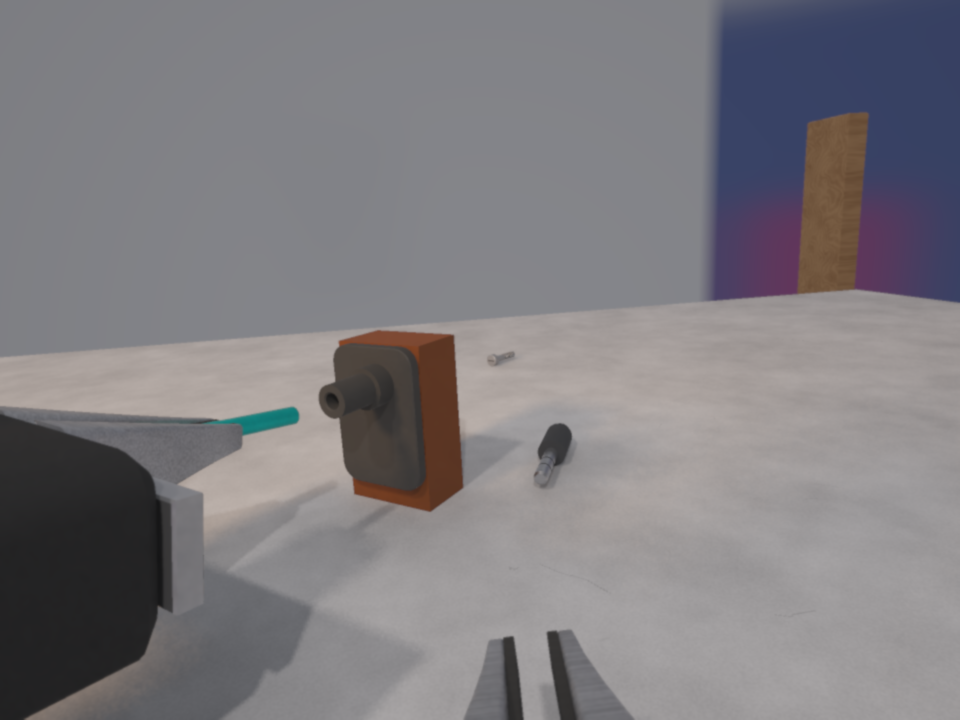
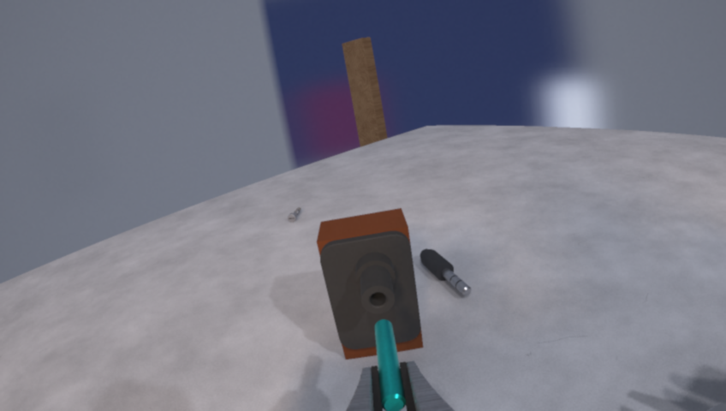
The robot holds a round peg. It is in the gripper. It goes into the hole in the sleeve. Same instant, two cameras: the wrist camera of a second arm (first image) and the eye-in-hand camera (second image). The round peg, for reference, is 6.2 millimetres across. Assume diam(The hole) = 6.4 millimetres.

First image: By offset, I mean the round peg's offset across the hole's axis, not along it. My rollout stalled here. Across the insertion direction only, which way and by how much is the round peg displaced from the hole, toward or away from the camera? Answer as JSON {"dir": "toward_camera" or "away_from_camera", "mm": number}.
{"dir": "toward_camera", "mm": 1}
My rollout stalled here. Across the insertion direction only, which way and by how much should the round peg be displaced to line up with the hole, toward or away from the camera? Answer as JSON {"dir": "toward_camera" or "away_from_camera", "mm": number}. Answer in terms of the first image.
{"dir": "away_from_camera", "mm": 1}
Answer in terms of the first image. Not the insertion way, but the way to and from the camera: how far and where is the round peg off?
1 mm too close to the camera
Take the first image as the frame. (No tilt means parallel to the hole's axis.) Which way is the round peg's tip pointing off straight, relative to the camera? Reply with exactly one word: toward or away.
away
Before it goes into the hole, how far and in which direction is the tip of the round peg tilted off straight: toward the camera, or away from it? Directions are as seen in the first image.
3° away from the camera
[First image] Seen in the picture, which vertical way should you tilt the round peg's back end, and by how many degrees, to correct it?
Down, 7°
